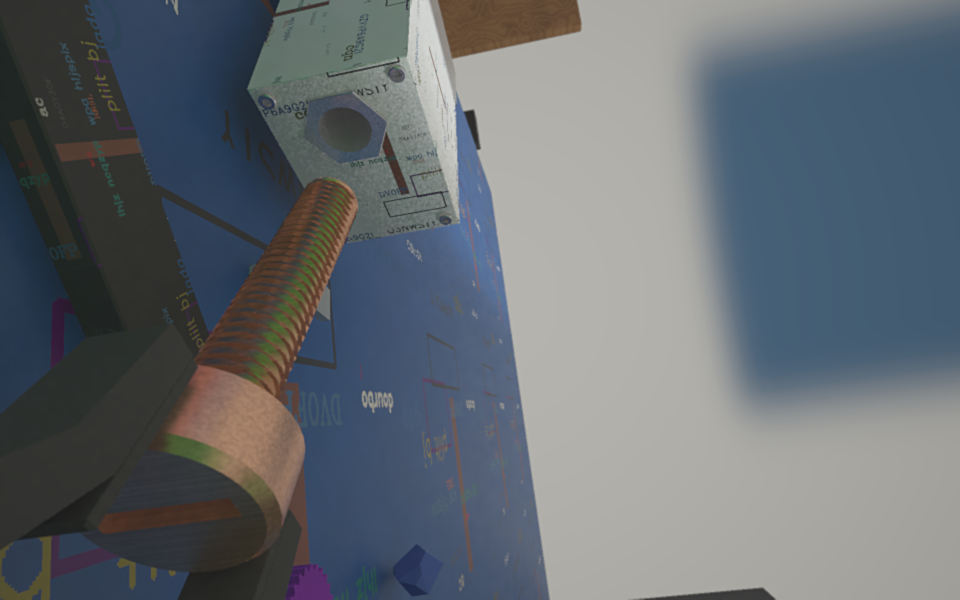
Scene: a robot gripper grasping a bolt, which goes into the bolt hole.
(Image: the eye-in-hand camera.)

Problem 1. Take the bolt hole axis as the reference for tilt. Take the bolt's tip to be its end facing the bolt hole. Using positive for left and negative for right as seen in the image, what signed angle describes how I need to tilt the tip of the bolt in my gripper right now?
8°
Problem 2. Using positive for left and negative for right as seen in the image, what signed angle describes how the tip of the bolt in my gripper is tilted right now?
-8°
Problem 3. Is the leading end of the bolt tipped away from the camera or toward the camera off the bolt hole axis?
Away
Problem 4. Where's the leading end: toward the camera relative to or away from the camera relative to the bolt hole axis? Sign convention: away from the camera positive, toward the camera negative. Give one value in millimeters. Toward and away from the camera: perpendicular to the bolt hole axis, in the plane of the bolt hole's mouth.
+2.1
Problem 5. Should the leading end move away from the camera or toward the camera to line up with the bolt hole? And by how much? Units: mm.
Toward, 2.1 mm
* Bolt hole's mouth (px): [345, 130]
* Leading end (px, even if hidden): [330, 202]
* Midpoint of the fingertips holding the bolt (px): [208, 446]
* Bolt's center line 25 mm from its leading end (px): [313, 235]
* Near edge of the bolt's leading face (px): [335, 179]
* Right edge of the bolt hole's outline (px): [371, 136]
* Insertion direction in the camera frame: [-0.05, -0.78, 0.62]
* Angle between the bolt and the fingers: 0 degrees
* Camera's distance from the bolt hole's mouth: 24.0 cm
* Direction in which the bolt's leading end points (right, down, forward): [0.00, -0.56, 0.83]
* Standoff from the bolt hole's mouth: 39.9 mm
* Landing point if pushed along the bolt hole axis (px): [342, 134]
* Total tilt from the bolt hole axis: 18 degrees
